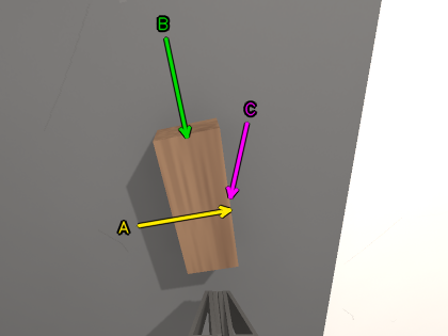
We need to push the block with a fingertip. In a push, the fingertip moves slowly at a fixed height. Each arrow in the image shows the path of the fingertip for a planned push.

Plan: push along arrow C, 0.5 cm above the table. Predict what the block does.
It slides along with almost no turn.
